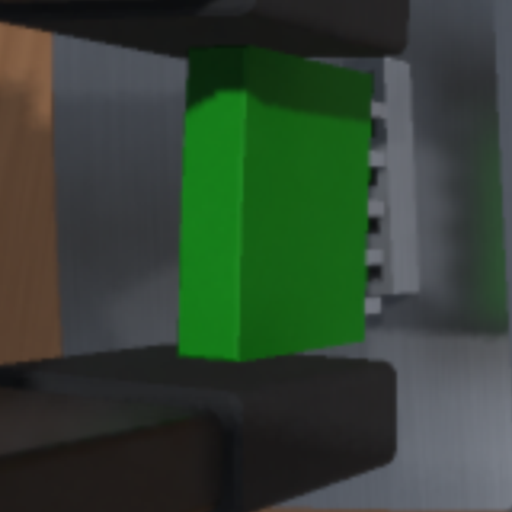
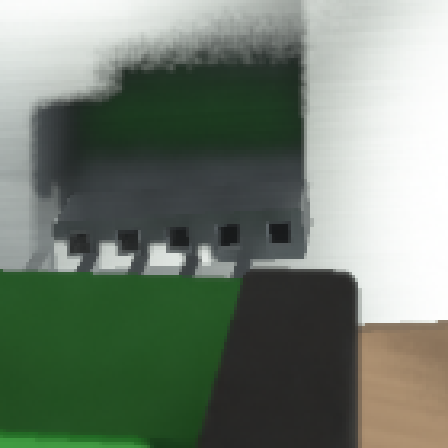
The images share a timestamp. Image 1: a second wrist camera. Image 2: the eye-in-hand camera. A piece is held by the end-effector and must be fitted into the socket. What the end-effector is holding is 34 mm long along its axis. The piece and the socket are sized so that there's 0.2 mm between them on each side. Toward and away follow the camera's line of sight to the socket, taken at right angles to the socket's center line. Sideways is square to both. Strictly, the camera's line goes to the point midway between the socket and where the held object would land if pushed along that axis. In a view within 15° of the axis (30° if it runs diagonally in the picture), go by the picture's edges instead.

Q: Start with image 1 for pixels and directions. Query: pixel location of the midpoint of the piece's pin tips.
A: (377, 208)
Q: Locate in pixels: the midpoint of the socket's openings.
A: (366, 176)
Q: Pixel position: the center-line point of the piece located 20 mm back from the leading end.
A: (288, 205)
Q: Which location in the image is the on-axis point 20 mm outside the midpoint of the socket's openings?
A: (278, 168)
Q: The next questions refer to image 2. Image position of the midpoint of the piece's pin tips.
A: (142, 262)
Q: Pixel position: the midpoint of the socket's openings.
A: (178, 239)
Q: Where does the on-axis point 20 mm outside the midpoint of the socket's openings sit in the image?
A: (135, 343)
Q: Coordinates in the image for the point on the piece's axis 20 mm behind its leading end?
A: (93, 371)
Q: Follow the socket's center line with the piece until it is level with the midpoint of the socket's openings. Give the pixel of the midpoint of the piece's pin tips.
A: (145, 257)
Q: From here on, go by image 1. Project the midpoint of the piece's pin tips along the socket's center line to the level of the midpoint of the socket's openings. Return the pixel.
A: (381, 208)
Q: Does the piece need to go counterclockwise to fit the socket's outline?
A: Yes
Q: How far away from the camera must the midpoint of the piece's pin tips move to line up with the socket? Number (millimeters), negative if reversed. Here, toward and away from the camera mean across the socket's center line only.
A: 2
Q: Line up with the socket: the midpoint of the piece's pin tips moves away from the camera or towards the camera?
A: away
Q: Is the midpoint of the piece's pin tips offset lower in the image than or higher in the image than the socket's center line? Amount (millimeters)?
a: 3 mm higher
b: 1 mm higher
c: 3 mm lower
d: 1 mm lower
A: c
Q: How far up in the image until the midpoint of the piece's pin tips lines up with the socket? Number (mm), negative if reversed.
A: 3
